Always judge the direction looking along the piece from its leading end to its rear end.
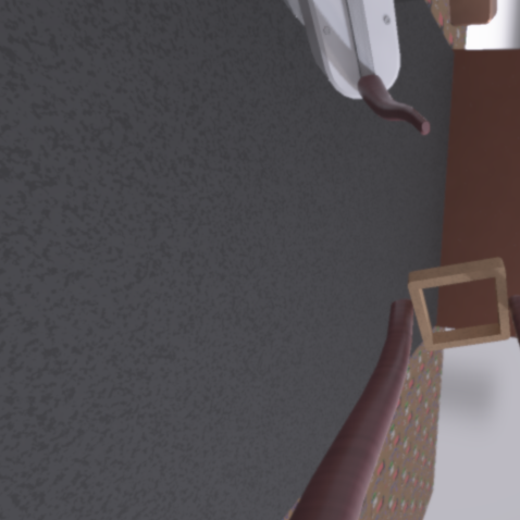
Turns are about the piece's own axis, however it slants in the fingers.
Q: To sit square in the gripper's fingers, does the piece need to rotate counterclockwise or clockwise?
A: Counterclockwise
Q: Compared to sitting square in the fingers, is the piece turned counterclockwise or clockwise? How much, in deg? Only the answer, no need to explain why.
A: Clockwise, 9 degrees
